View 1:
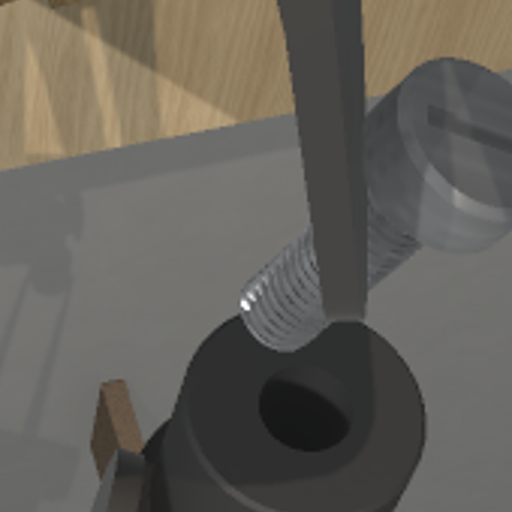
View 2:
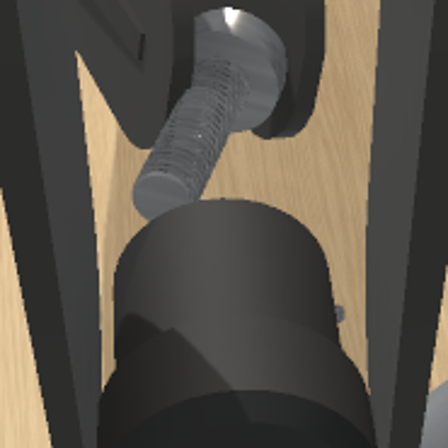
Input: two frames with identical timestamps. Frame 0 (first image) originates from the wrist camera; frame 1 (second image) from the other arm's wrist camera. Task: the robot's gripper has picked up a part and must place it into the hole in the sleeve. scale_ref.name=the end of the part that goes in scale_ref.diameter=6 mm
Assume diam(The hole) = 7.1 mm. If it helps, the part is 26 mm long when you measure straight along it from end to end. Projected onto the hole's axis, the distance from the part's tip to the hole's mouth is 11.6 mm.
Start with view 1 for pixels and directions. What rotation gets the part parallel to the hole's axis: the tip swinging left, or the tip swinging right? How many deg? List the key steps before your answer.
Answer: Tip at (275, 314)
20 mm back along its center line: (432, 177)
If it were straight, that would be at (339, 149)
The difference has a component of 96.4 px right
At about 16.12 px/mm, that's 96.4 / 16.12 = 6.0 mm
Its back end leans asin(6.0 / 20) = 17° that way, so its tip points left
=> 17° right
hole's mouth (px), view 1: (306, 408)
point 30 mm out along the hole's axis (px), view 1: (405, 180)
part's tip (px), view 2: (162, 201)
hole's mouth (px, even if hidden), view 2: (221, 282)
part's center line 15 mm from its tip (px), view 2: (205, 113)
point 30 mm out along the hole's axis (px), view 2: (203, 88)
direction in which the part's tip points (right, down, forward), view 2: [-0.27, 0.63, -0.73]
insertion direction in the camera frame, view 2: [0.04, 0.67, -0.74]
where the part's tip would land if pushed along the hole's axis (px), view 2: (166, 283)
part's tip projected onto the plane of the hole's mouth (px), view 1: (244, 395)
